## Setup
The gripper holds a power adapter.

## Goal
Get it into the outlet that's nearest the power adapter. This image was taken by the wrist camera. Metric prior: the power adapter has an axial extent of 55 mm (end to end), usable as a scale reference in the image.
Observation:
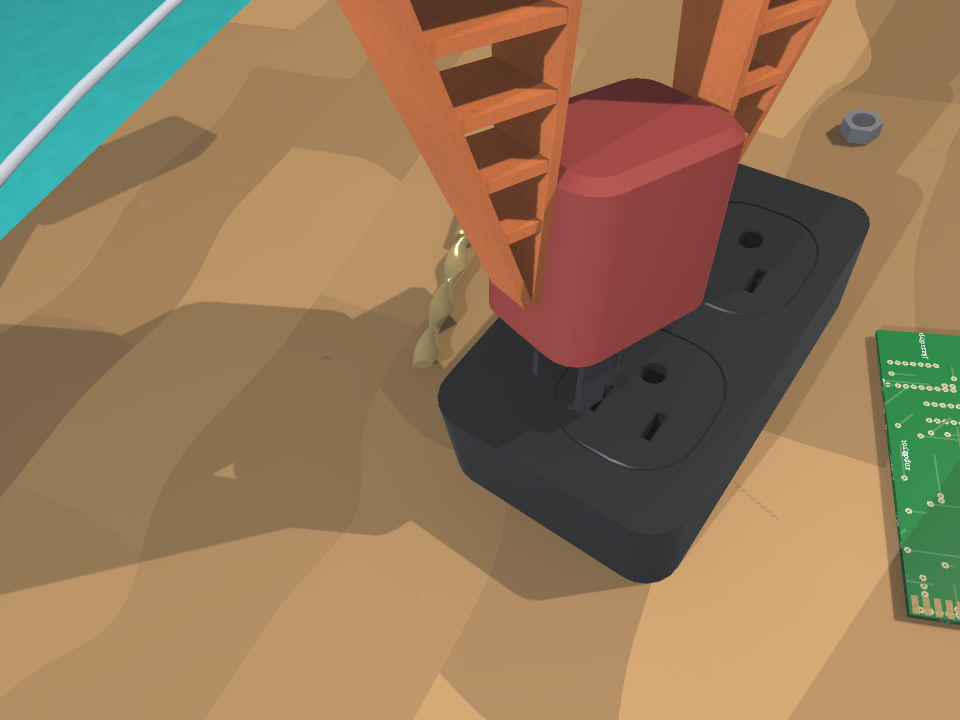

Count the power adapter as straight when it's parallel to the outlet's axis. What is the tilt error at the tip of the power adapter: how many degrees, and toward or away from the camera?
12° toward the camera

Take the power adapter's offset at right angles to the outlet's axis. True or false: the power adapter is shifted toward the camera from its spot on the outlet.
False

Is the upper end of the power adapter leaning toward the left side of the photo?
No

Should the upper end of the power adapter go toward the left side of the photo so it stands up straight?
Yes

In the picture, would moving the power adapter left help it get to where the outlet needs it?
No

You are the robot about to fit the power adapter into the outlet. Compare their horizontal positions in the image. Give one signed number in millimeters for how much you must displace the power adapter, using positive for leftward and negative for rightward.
-10.8 mm

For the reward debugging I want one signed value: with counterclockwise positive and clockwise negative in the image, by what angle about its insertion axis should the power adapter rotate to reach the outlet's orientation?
15°

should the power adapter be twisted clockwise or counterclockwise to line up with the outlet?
counterclockwise

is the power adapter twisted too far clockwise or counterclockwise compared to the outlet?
clockwise
